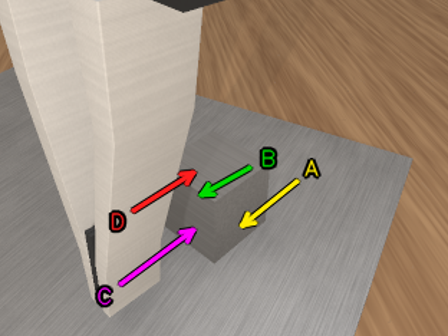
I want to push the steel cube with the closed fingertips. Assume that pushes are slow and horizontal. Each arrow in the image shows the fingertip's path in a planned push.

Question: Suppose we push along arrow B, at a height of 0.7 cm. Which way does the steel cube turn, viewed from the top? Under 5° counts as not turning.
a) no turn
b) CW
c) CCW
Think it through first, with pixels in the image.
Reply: The push goes from [249, 167] to [201, 194].
In the image, it goes mostly left.
The center of mass is at [213, 193]. Projected to the push's height, it's at [213, 210].
The push's line passes above the center of mass.
Pushing left, above the center of mass, turns it counterclockwise.
Answer: c
